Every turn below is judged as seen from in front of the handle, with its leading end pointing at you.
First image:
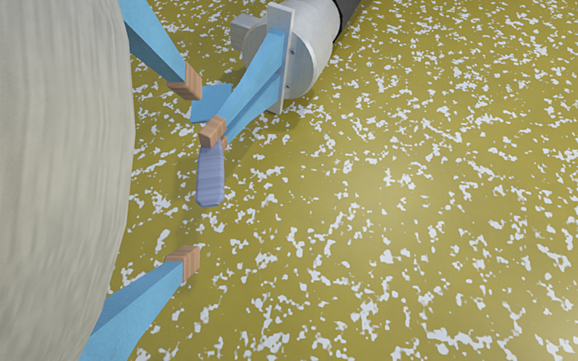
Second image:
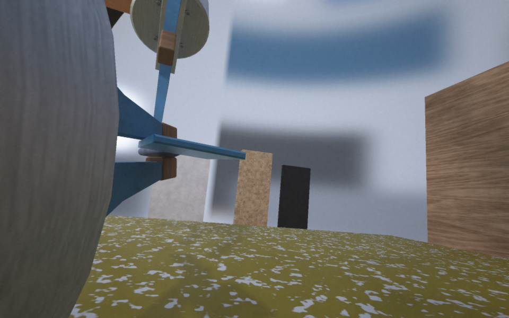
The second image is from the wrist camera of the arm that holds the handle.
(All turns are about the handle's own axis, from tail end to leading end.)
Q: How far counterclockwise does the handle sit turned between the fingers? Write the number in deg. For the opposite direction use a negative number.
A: 8.7
